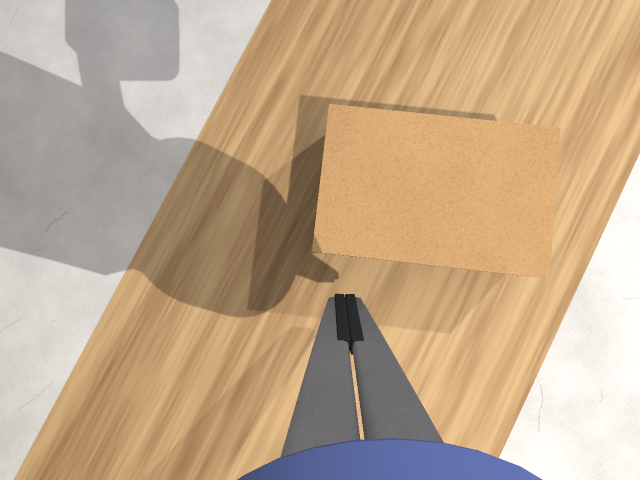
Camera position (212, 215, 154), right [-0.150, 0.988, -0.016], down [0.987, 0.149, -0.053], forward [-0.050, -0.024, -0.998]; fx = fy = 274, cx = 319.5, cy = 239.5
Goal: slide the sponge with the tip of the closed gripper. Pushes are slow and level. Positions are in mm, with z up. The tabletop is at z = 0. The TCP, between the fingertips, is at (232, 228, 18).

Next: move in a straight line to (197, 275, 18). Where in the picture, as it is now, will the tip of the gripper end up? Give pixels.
(448, 243)

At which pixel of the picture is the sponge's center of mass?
(424, 196)

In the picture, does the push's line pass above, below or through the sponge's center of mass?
Below it

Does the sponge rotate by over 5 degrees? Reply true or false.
true

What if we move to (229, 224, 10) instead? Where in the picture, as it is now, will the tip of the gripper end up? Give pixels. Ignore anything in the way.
(335, 289)
